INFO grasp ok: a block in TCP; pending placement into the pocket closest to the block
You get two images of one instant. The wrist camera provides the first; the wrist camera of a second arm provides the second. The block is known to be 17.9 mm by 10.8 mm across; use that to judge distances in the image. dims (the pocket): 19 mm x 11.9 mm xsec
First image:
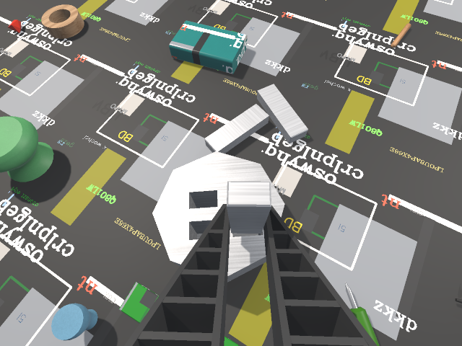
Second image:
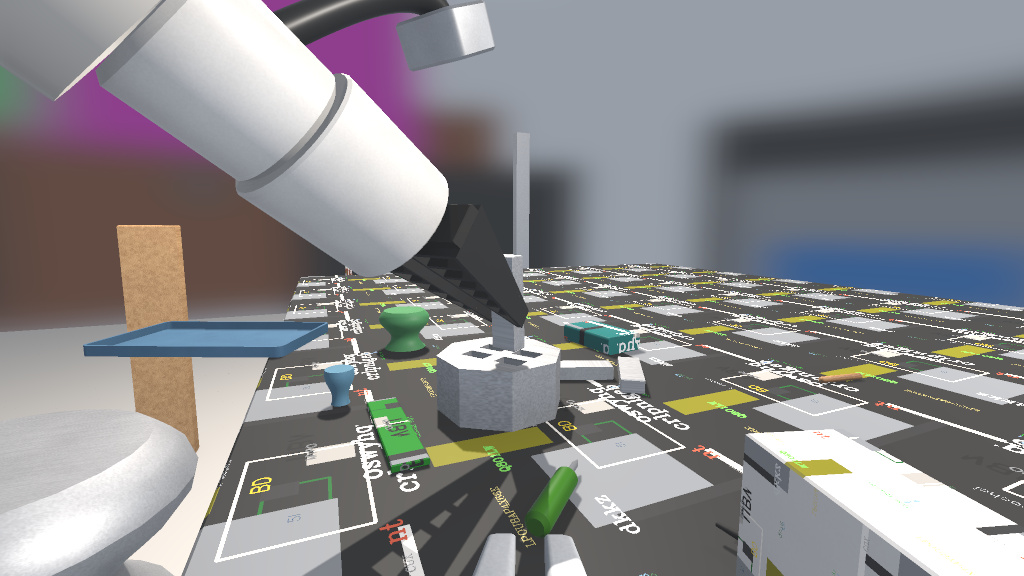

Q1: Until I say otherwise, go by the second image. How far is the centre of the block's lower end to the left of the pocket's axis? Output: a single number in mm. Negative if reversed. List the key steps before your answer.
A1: Tip at (508, 347), pocket at (510, 361)
Gap along the axis ≈ 9.0 mm
Pushed straight in, it lands at (508, 361)
Its miss has a component of 1.9 px to the left
Scale that way ≈ 1.54 px/mm
Offset = 1.9 / 1.54 = 1.2 mm
Answer: 1.2

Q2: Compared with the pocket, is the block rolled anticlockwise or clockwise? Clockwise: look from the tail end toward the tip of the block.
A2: clockwise

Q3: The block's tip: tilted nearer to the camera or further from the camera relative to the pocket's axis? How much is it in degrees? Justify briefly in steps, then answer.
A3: If it were straight, the block would be seen about 74° from end-on
It's seen about 72° from end-on
Its tail end leans 74 - 72 = 2° nearer to the camera, so its tip points further from the camera
Answer: 2 degrees further
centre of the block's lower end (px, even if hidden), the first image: (246, 224)
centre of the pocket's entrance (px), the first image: (247, 226)
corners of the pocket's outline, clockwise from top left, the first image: (231, 218), (260, 216), (262, 235), (232, 237)
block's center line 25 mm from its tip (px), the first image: (247, 214)
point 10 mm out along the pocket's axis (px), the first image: (247, 222)
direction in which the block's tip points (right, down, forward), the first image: [0.03, 0.39, 0.92]
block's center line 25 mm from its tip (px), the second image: (507, 310)
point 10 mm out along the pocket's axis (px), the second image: (510, 346)
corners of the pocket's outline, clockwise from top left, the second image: (493, 361), (503, 356), (527, 361), (517, 366)
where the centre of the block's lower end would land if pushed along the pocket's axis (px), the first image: (245, 228)
